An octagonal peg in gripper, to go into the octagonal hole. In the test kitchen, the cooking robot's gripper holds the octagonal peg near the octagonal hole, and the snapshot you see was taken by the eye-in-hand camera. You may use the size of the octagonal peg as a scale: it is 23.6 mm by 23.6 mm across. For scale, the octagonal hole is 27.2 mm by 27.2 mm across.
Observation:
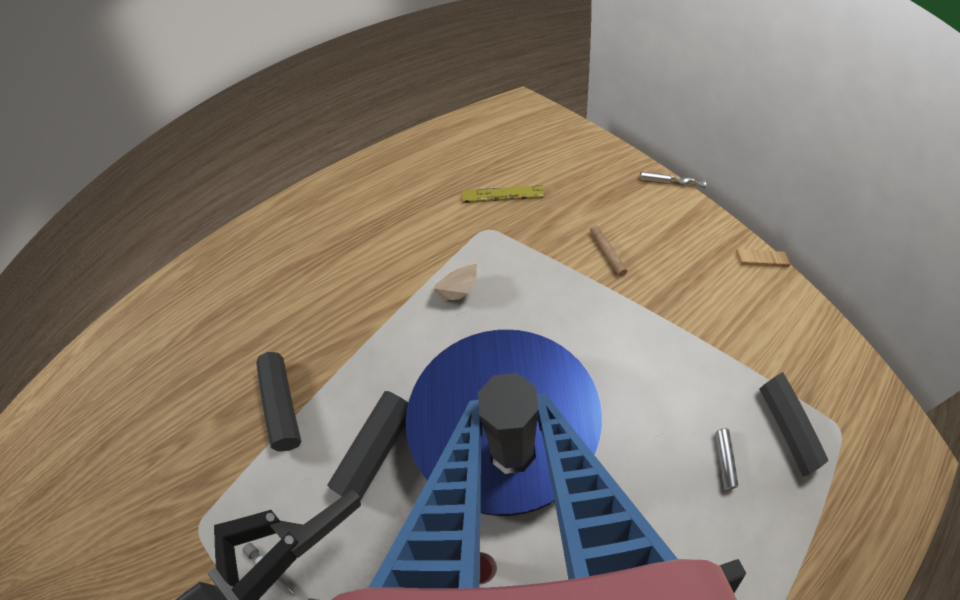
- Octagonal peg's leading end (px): (512, 448)
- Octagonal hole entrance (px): (512, 451)
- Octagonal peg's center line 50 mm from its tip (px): (510, 423)
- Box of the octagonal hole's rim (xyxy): [489, 429, 535, 473]
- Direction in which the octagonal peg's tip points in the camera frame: [0.10, 0.58, 0.81]
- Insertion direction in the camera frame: [0.10, 0.57, 0.81]
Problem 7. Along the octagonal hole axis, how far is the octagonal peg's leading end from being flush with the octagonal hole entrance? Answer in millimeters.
Can't tell exactly from nearly end-on: about 0 to 21 mm. A look from the side would settle it.
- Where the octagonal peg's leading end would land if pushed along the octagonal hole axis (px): (512, 450)
